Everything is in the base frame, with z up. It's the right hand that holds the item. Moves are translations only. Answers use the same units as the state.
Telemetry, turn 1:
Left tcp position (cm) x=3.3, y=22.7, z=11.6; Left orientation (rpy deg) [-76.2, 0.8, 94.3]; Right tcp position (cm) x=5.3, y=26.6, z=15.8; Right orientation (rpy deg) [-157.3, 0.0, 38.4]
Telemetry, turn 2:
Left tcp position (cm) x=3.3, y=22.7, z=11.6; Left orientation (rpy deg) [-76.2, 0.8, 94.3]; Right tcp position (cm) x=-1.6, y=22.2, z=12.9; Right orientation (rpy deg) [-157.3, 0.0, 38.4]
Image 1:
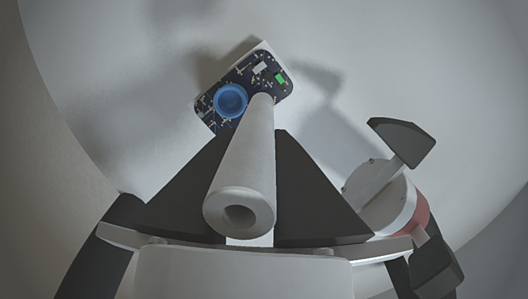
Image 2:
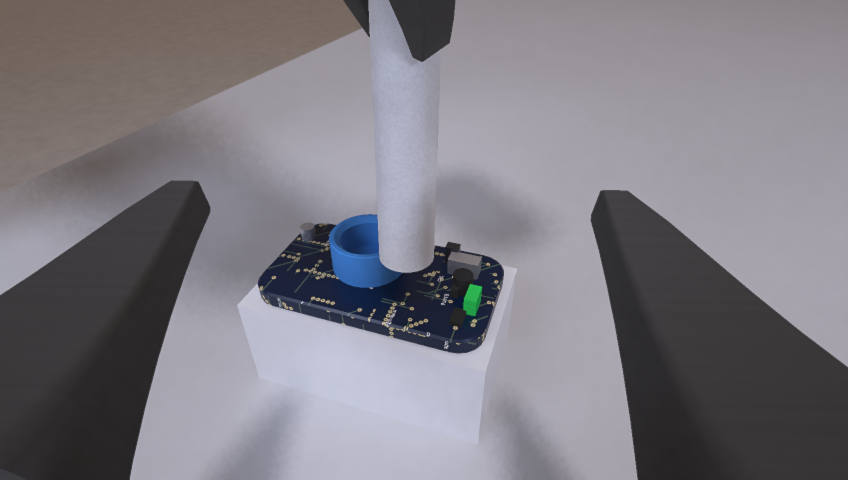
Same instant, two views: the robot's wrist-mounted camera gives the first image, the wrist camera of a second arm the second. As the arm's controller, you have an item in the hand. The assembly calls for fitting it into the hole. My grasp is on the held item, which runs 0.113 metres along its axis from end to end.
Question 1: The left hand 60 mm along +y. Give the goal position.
x=3.3, y=28.7, z=11.6
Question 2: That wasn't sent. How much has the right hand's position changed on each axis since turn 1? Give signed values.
x=-6.9, y=-4.4, z=-2.9
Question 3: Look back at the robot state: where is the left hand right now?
x=3.3, y=22.7, z=11.6
